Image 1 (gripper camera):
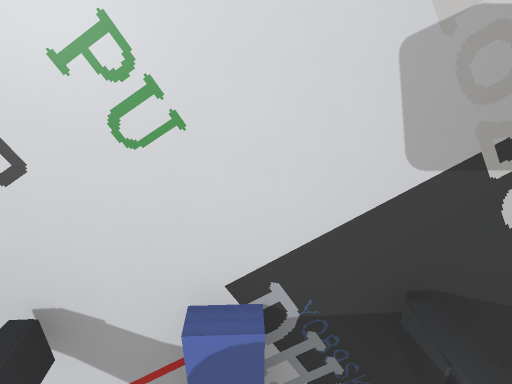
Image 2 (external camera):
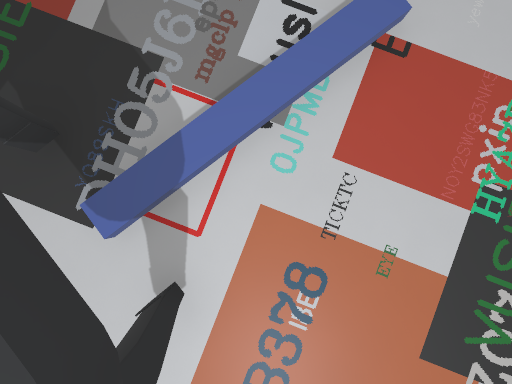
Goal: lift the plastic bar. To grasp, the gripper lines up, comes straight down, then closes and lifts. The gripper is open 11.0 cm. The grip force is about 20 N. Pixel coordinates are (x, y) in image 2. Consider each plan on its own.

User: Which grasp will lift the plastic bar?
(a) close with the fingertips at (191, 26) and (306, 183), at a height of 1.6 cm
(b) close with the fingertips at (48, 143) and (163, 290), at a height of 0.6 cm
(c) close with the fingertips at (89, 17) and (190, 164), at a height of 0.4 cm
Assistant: (b)

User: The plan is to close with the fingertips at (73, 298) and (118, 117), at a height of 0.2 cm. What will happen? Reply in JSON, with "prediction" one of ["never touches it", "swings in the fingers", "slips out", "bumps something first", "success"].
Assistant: {"prediction": "slips out"}
